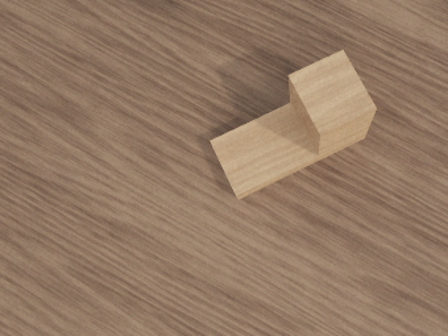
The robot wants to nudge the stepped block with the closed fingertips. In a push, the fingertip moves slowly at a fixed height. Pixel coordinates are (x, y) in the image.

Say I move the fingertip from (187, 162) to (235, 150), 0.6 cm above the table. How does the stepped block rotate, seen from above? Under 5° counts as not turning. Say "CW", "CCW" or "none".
none
